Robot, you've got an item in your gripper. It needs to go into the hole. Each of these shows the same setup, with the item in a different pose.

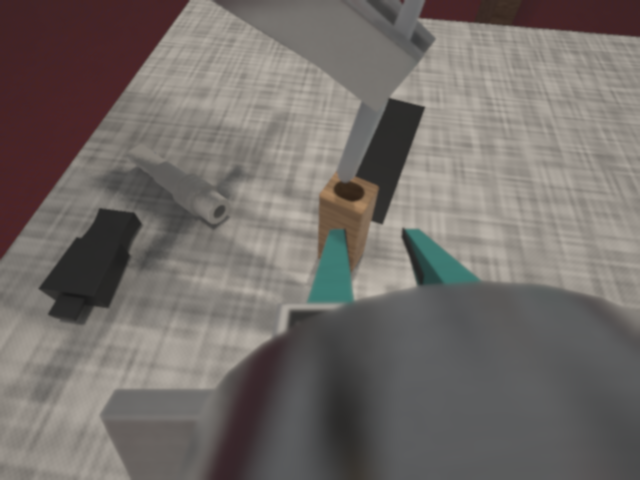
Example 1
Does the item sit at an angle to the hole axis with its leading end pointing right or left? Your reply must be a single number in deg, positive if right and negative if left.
-10.4

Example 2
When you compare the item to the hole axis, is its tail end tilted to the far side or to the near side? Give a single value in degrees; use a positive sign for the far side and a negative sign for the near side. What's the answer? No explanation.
-4.4

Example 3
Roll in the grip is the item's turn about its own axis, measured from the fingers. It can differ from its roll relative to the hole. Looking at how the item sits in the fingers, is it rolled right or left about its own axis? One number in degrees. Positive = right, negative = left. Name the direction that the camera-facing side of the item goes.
-7.4

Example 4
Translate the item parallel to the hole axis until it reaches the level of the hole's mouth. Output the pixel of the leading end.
[342, 186]

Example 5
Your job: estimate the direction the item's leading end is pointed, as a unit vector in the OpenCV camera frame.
[-0.19, 0.46, 0.87]

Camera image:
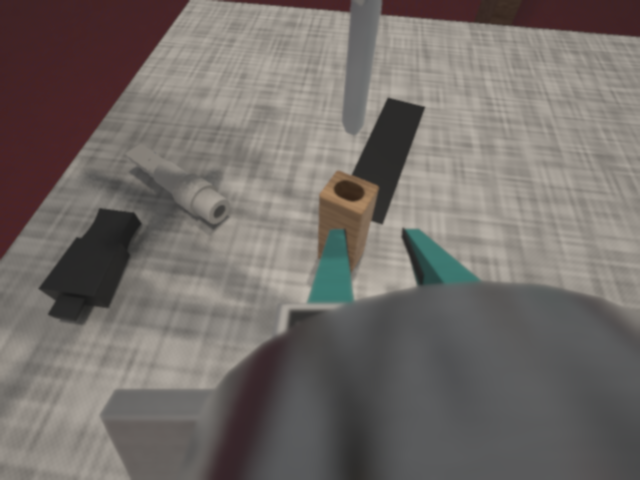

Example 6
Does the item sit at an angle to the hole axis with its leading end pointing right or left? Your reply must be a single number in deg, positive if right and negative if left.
0.0

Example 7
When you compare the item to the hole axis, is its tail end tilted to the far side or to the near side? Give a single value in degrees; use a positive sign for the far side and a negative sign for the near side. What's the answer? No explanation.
0.0

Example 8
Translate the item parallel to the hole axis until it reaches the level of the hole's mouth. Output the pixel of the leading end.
[345, 189]

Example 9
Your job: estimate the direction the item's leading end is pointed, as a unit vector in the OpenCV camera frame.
[-0.02, 0.55, 0.83]

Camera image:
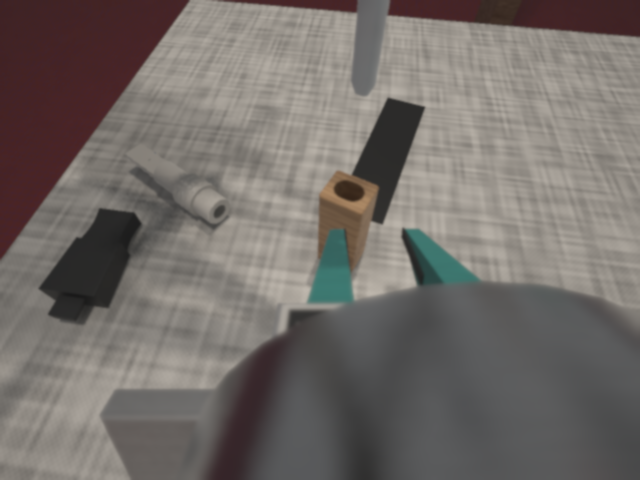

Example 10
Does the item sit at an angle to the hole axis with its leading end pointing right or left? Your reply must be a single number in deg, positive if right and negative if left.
0.0

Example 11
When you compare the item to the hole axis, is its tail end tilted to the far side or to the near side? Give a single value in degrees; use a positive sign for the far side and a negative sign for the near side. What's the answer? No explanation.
0.0

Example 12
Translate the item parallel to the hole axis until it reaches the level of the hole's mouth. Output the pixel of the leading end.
[349, 190]

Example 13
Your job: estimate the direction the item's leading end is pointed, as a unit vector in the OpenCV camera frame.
[-0.02, 0.55, 0.83]

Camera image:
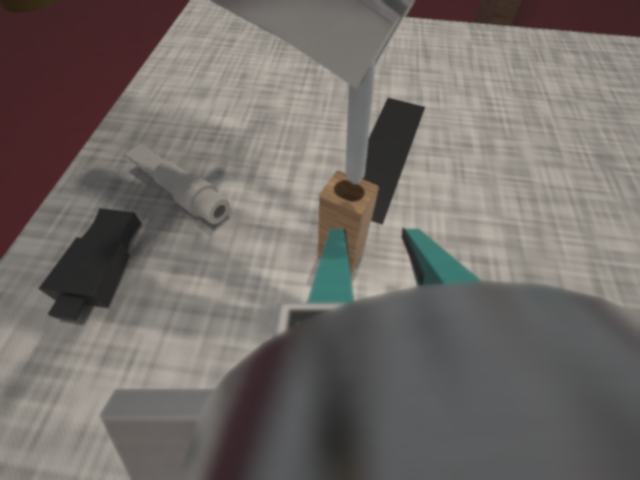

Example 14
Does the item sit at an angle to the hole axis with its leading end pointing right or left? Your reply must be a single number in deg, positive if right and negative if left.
2.7

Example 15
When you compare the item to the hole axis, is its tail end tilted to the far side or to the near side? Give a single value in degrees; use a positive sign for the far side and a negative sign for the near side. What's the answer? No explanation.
0.2

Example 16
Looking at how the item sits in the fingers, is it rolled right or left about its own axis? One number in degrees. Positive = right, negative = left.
-15.8

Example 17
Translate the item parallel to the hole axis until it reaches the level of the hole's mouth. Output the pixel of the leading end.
[351, 199]

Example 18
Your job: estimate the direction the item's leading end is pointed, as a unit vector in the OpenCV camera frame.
[0.03, 0.56, 0.83]

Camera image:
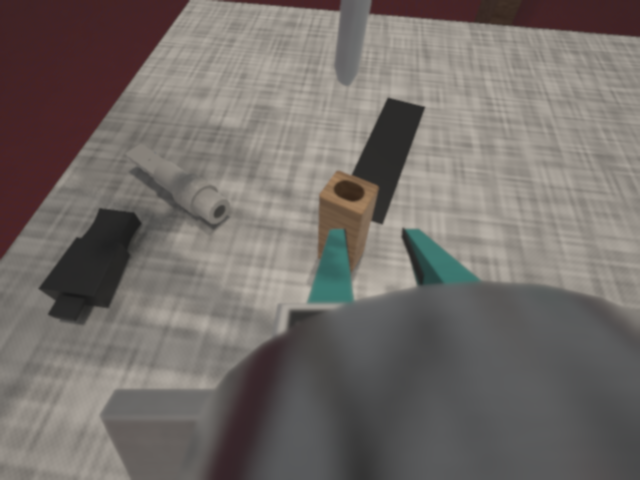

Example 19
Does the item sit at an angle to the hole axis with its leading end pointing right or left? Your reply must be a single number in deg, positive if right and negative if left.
-3.4

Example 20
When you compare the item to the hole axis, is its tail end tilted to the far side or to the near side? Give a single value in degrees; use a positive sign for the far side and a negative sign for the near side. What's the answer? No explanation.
1.6

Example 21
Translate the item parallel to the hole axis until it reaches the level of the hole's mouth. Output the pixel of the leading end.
[334, 199]

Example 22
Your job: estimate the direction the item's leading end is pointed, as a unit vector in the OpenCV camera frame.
[-0.08, 0.57, 0.82]
